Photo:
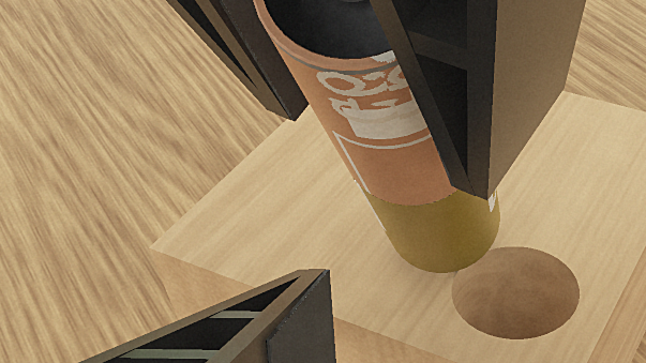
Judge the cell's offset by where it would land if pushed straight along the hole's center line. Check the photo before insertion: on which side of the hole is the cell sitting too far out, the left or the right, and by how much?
The left, 11.2 mm
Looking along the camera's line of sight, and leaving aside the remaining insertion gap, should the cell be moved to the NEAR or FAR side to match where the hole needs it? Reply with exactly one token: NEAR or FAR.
NEAR
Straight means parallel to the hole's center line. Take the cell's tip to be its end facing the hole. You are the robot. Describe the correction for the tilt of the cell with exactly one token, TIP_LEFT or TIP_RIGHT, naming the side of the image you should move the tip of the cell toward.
TIP_LEFT
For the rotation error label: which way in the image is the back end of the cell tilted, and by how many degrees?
Left, 4°
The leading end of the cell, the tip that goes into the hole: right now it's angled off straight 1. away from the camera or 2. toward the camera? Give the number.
1
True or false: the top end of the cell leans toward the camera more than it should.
True
